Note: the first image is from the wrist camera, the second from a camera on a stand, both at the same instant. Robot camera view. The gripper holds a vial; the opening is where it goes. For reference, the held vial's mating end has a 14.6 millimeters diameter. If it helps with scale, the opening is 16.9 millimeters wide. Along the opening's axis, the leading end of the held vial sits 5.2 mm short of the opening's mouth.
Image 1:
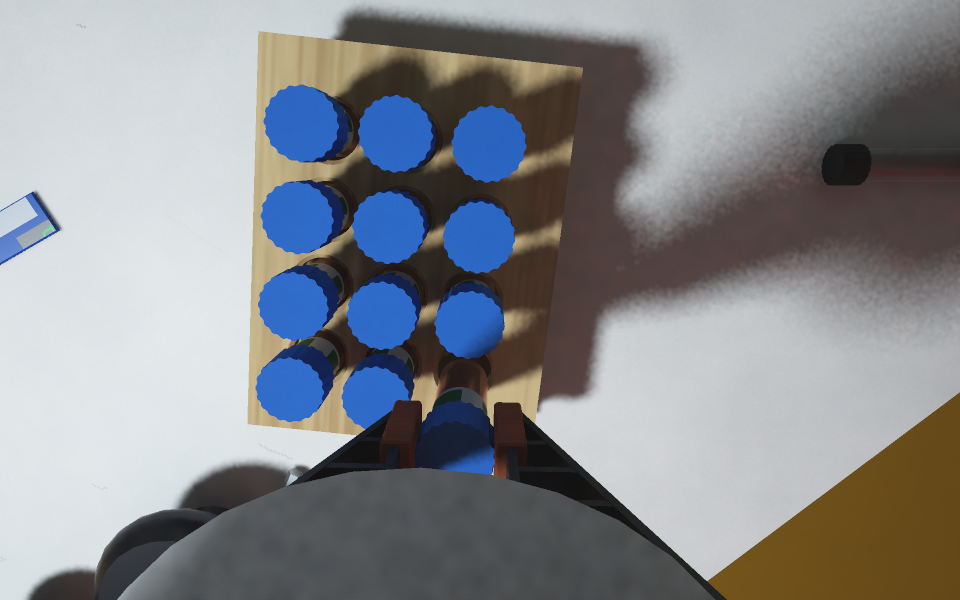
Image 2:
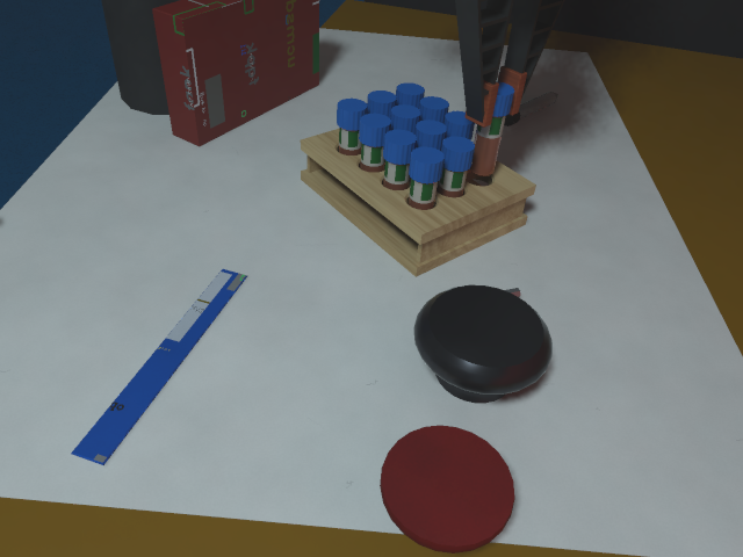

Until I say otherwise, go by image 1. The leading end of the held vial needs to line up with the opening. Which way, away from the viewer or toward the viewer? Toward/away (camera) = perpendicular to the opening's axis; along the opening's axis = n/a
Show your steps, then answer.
Image 1: tip at (463, 380), opening at (464, 372)
Image 2: tip at (481, 170), opening at (478, 177)
Let g be the gap along the axis, d the offset away from image 1's camera, and s the offset to the right in image 1
s ≈ 0.0 mm
In image 1 it looks 2.5 mm out along the axis: 0.33 g + 0.94 d = 2.5
In image 2 it looks 4.2 mm out along the axis: 0.86 g - 0.32 d + 0.4 s = 4.2
Solving: g = 5.2 mm, d = 0.8 mm
=> toward
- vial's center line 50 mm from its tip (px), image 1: (454, 456)
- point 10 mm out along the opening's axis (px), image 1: (463, 383)
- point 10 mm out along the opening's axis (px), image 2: (481, 162)
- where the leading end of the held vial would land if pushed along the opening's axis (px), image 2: (479, 177)
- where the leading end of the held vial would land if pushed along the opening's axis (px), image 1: (464, 375)
